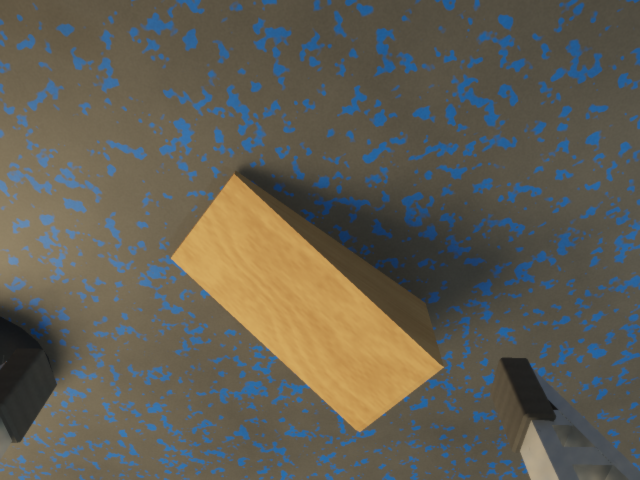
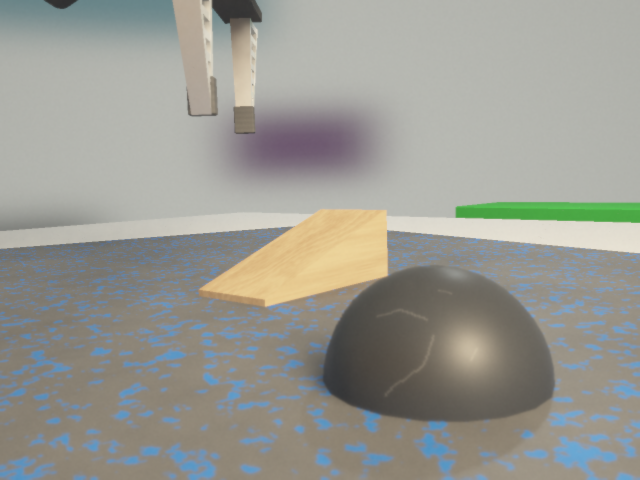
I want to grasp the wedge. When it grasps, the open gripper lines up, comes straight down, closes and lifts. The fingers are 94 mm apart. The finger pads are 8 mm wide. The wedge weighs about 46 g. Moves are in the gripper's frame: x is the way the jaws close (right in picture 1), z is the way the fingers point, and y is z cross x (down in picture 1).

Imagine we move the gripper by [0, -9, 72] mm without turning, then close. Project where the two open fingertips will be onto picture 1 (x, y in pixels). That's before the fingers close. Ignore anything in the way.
[153, 188] and [433, 193]

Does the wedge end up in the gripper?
No

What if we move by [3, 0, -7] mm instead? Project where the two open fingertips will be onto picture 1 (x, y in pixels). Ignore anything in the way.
[48, 390] and [516, 400]

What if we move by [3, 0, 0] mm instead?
[67, 365] and [510, 374]

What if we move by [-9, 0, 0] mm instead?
[8, 365] and [450, 374]

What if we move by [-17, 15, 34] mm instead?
[65, 317] and [389, 323]
